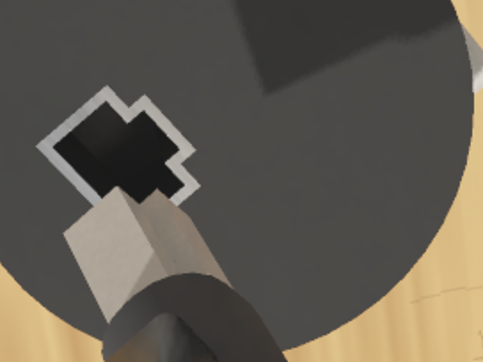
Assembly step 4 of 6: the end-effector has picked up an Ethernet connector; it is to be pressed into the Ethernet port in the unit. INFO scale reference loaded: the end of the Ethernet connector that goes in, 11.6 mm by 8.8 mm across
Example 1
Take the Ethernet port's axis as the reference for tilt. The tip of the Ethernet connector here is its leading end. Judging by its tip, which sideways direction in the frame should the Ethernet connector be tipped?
Right

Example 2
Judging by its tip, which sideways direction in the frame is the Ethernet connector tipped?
Left

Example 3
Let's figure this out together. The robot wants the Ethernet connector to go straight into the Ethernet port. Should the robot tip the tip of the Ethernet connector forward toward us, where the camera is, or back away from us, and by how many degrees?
Back away from us, 19 degrees.

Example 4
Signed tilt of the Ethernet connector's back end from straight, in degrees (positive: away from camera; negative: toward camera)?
+19°

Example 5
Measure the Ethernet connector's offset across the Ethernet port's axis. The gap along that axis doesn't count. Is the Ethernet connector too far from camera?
Yes
